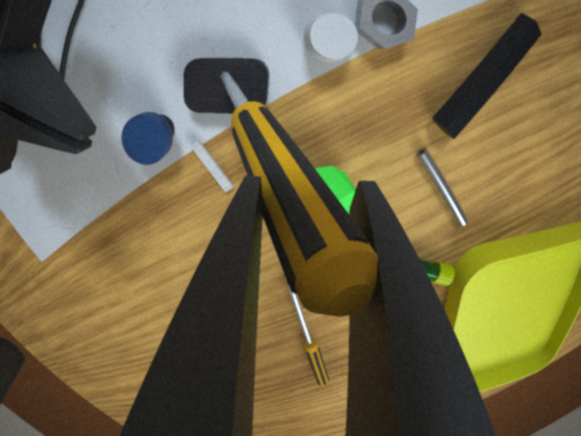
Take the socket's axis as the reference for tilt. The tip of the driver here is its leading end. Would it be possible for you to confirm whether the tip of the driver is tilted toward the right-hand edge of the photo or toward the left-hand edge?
It is tilted toward the left-hand edge.
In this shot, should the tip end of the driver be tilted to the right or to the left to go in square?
It should be tilted to the right.
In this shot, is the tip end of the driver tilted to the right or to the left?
It's tilted to the left.
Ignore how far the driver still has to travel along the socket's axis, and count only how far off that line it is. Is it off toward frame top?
Yes
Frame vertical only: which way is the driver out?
Toward the top
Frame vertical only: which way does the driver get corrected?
Toward the bottom
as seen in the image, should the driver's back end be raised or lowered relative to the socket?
it should be raised.
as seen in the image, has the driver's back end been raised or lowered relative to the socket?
it's been lowered.
